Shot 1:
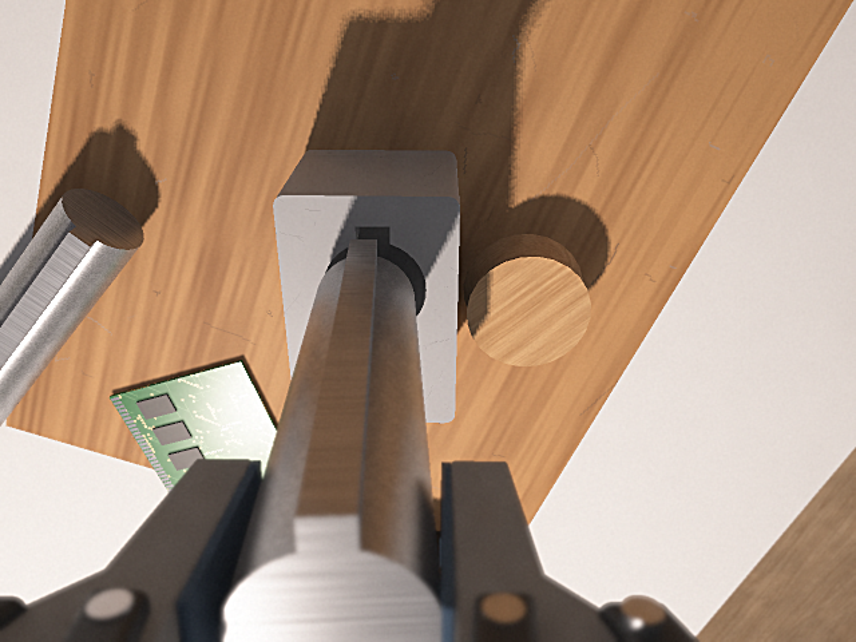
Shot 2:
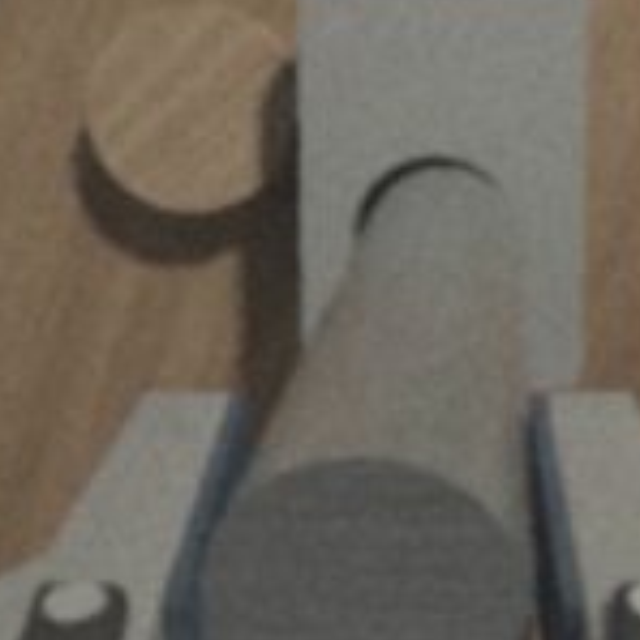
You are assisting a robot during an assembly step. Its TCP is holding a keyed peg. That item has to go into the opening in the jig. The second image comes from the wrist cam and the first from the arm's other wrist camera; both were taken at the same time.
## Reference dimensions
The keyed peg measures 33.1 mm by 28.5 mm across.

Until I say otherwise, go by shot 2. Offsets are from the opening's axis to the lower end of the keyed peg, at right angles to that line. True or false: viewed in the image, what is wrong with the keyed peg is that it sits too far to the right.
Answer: True

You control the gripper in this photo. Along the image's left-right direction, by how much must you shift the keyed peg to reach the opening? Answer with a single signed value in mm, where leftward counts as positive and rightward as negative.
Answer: +1.9 mm

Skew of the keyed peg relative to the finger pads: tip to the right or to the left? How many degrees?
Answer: Right, 4 degrees

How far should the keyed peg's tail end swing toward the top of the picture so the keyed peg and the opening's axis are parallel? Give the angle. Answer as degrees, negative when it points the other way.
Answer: 6

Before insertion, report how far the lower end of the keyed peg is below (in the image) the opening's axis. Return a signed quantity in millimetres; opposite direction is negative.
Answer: 0.1

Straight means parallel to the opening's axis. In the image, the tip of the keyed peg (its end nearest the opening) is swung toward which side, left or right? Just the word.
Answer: right

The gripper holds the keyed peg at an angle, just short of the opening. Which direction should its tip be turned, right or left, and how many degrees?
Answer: Left, 4 degrees
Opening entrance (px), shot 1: (374,289)
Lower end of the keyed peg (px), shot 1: (365,302)
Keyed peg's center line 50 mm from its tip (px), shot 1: (358,380)
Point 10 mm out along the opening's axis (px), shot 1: (371,304)
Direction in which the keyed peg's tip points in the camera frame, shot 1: [-0.06, -0.36, 0.93]
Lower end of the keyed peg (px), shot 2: (445,244)
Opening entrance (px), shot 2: (434,238)
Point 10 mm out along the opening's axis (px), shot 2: (434,245)
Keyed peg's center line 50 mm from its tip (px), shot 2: (425,333)
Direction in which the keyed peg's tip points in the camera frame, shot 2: [0.06, -0.25, 0.97]
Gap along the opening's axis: 8.5 mm
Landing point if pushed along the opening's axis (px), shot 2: (444,238)
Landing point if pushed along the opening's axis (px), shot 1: (368,289)

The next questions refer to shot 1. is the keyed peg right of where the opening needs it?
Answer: no

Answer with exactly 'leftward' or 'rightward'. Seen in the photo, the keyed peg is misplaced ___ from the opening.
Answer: leftward
